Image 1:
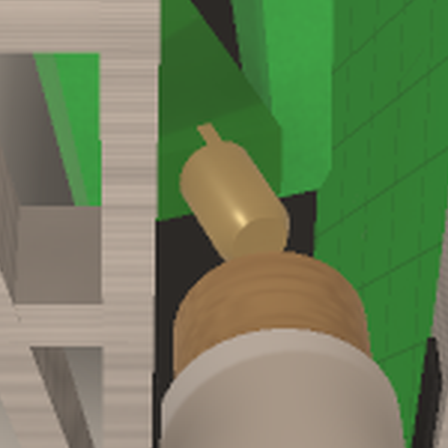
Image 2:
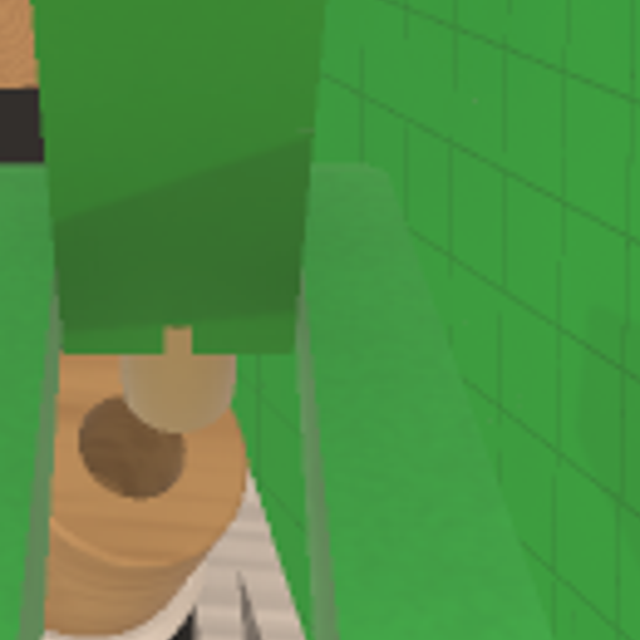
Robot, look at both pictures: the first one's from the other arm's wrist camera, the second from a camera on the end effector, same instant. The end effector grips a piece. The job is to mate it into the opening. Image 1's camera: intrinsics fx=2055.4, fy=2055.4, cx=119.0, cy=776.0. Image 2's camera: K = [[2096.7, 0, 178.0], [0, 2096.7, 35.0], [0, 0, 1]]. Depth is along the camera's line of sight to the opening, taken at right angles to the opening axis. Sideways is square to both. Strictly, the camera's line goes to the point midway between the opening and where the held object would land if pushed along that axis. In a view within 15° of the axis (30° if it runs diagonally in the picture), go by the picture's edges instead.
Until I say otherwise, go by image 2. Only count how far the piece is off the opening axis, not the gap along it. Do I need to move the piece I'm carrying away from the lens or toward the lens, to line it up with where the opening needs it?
I need to move it away from the lens.

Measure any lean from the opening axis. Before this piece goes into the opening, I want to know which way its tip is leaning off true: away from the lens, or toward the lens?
Away from the lens

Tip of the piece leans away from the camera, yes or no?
Yes

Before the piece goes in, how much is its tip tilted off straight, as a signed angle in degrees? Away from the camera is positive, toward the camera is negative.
+10°

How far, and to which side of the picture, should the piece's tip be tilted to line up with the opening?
15° to the left

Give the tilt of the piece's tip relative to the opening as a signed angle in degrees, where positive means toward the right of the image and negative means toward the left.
+15°
